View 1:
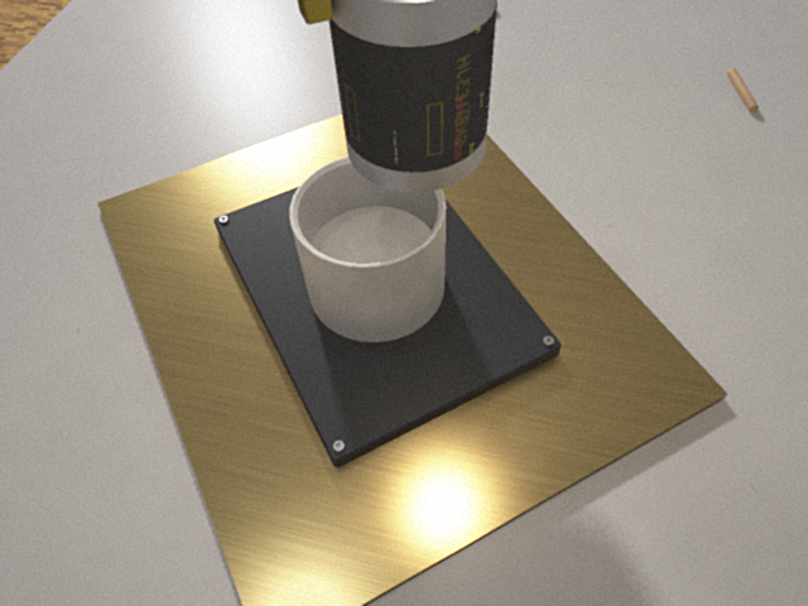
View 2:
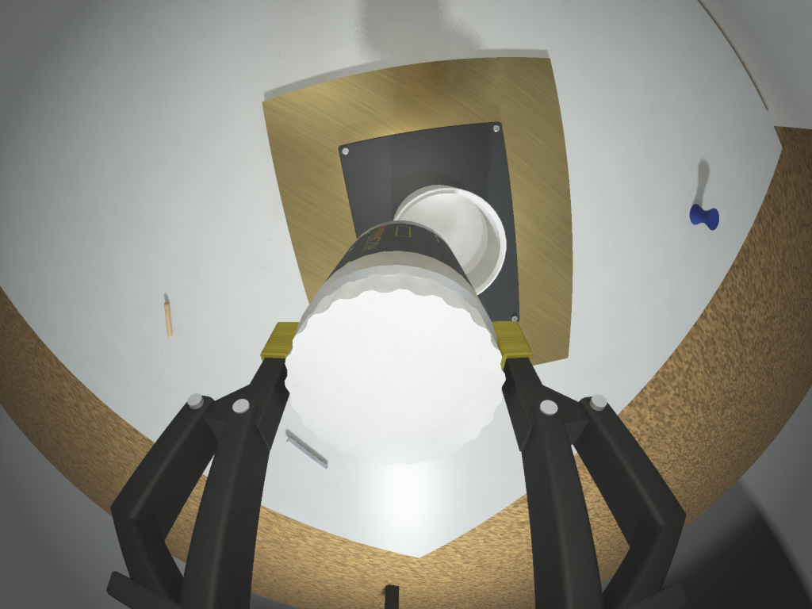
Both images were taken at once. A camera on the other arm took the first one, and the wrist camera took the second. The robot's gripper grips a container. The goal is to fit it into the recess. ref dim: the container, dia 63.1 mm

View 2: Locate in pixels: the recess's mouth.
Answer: (448, 248)

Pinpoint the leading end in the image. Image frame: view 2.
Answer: (400, 276)

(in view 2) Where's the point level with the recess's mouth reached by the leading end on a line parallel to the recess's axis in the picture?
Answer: (400, 268)

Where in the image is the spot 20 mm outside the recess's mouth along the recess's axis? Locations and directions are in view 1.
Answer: (363, 173)

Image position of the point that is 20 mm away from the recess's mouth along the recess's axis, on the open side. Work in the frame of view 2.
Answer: (453, 256)

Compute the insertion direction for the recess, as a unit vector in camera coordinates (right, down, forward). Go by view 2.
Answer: [0.00, -0.39, 0.92]

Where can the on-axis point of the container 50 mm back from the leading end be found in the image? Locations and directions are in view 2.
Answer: (398, 314)

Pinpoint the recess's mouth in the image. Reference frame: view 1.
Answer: (367, 205)

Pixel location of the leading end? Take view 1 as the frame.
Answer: (416, 146)

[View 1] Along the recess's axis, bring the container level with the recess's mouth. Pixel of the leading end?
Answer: (417, 173)

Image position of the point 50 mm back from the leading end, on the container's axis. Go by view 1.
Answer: (413, 48)

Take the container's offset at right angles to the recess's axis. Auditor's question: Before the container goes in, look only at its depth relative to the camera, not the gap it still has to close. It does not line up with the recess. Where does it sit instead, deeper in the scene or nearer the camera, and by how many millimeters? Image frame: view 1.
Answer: Deeper in the scene, 19 mm

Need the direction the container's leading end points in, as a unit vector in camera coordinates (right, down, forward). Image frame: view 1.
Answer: [0.03, 0.58, 0.81]
